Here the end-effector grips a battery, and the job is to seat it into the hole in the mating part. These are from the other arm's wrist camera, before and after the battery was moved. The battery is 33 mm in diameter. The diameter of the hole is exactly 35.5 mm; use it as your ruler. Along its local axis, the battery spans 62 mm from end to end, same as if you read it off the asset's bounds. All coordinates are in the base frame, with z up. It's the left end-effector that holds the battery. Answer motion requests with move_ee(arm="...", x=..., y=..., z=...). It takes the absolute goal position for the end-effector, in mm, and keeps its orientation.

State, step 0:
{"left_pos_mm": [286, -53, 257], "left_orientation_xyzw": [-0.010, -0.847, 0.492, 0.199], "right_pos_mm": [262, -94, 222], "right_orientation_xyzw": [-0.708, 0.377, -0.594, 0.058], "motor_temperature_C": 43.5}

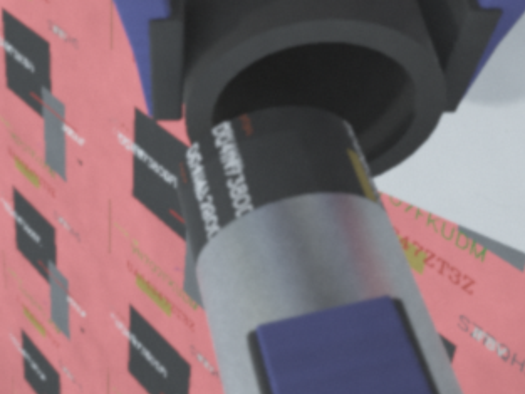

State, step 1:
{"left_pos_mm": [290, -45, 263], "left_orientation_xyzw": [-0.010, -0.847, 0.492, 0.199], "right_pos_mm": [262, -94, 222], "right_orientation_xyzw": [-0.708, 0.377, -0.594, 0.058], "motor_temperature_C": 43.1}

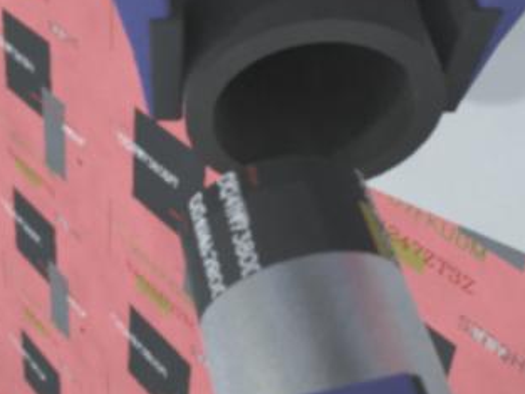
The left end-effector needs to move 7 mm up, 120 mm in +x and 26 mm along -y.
move_ee(arm="left", x=410, y=-71, z=270)
